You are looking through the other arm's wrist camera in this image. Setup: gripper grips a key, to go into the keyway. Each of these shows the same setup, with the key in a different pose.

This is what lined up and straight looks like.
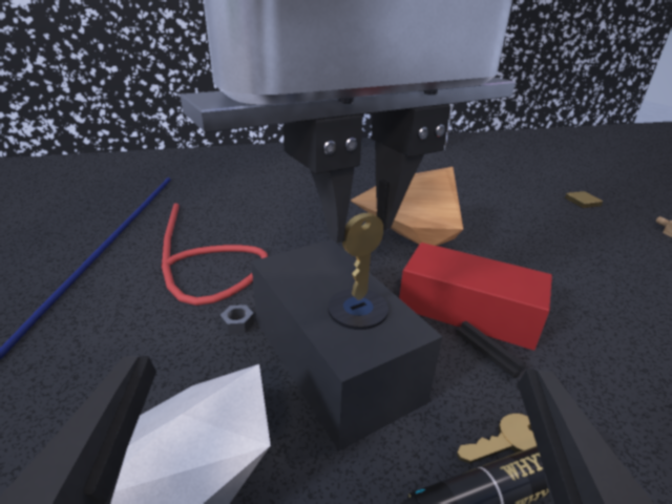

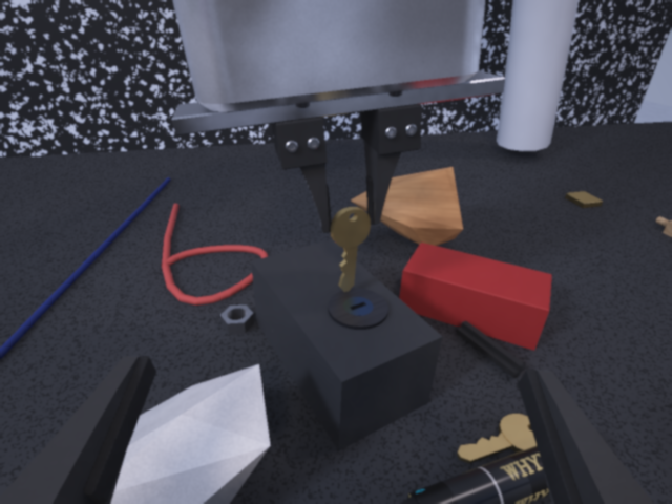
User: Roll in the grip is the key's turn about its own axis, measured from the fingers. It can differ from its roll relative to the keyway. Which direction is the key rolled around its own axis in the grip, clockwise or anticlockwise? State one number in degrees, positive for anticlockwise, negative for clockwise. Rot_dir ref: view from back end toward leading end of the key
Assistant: 12
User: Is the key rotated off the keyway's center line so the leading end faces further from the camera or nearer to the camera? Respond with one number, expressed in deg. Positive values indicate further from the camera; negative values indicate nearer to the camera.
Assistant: -5
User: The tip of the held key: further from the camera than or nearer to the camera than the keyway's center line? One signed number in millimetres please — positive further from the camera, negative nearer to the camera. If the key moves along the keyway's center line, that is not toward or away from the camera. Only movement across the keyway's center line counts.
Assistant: 10
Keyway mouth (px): (358, 306)
